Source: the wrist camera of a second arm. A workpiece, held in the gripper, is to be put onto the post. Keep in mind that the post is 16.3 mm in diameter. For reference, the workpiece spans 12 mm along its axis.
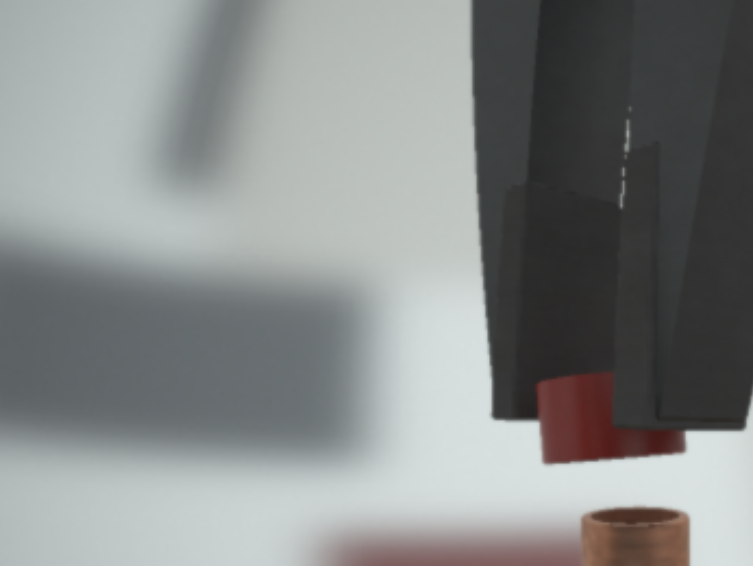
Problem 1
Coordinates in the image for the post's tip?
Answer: (635, 515)
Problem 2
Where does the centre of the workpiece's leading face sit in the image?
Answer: (614, 458)
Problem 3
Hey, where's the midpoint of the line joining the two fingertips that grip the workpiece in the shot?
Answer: (612, 424)
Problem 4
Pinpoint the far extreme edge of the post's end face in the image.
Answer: (634, 506)
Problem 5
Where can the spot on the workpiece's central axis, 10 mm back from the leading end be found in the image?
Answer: (609, 390)
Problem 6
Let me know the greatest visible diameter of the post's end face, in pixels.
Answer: 109
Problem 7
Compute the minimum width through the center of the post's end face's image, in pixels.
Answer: 20
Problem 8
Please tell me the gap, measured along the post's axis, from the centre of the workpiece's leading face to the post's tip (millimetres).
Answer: 8.8
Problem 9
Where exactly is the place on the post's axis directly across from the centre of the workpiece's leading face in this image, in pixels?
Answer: (634, 456)
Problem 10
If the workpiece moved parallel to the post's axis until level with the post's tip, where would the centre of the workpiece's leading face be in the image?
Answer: (616, 518)
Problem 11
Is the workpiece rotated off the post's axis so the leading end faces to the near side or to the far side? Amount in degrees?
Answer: 6 degrees to the near side
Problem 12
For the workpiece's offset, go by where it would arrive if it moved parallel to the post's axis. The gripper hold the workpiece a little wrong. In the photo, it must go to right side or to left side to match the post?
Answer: Right side
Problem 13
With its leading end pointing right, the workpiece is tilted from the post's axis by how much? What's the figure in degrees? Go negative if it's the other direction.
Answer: 4
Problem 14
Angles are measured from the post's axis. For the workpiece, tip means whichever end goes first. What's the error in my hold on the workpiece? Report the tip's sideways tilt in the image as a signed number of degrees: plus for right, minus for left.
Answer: 4°
